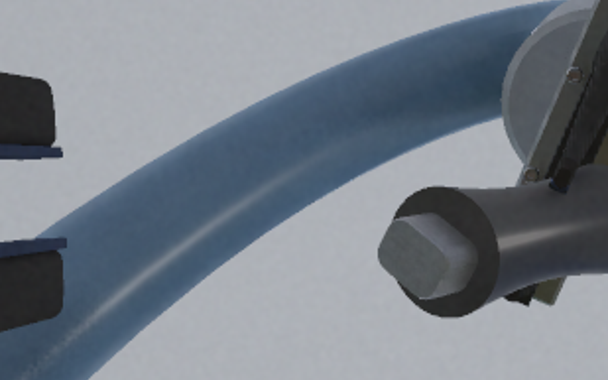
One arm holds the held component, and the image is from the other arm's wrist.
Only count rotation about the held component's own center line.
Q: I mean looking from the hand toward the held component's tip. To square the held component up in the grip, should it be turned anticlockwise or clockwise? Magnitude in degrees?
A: 6° clockwise

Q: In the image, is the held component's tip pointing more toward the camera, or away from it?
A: Toward

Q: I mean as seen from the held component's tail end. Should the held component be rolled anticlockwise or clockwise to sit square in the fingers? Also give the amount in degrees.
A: 6° clockwise

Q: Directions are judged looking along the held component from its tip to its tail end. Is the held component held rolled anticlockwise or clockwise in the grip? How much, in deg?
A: 6° clockwise
